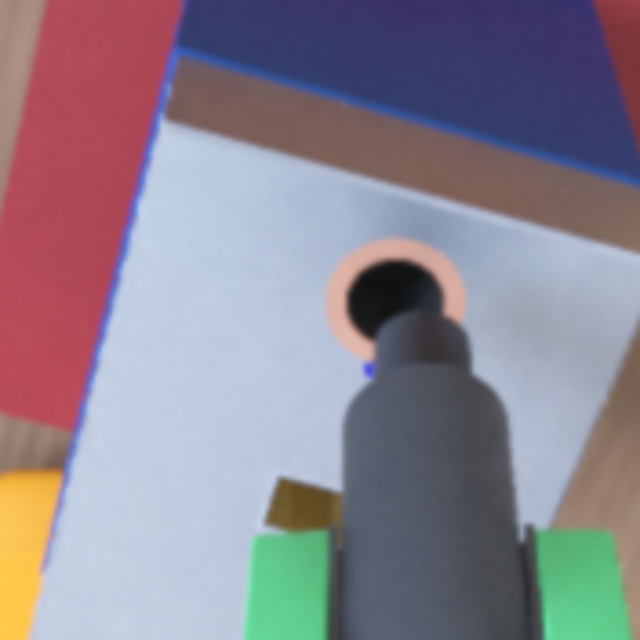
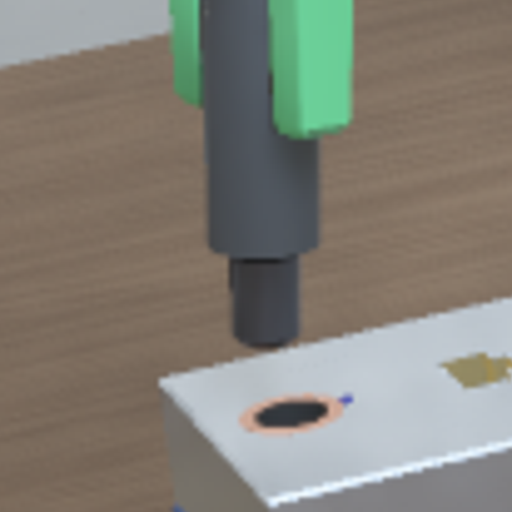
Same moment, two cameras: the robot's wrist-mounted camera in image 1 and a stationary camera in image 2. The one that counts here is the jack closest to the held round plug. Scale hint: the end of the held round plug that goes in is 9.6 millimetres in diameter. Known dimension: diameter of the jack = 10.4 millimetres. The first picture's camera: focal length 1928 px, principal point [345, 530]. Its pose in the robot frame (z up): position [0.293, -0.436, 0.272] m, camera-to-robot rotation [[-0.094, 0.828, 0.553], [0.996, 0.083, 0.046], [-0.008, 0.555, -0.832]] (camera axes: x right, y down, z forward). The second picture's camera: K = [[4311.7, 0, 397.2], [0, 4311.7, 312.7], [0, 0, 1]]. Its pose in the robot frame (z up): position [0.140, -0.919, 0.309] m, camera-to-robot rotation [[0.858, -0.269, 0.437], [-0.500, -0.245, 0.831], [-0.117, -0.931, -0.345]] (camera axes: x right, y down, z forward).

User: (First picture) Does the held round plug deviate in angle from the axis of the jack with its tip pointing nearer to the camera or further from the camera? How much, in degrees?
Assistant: 8 degrees nearer
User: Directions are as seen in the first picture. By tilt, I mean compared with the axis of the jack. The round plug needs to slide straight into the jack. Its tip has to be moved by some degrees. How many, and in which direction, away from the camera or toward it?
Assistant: 8 degrees, away from the camera.
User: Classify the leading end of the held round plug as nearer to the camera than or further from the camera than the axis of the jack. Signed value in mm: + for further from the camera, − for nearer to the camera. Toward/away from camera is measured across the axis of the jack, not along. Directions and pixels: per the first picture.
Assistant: -0.8
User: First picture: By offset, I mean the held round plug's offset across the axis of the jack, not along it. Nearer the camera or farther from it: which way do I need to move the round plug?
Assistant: Farther from it.
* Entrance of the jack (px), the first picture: [395, 303]
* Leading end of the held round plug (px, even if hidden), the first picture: [422, 342]
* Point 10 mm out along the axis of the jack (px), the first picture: [396, 349]
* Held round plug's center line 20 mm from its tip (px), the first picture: [427, 471]
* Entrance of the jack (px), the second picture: [291, 414]
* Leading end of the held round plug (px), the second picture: [266, 342]
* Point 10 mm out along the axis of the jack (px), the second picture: [282, 346]
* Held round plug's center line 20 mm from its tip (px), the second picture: [263, 201]
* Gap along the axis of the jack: 10.3 mm
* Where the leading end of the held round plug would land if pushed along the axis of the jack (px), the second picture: [275, 412]
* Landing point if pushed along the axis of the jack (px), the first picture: [419, 295]
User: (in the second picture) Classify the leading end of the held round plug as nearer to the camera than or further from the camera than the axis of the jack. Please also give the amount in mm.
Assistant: 1.6 mm further
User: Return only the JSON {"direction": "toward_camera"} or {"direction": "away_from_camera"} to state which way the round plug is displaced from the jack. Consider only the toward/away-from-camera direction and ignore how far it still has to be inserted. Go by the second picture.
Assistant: {"direction": "away_from_camera"}
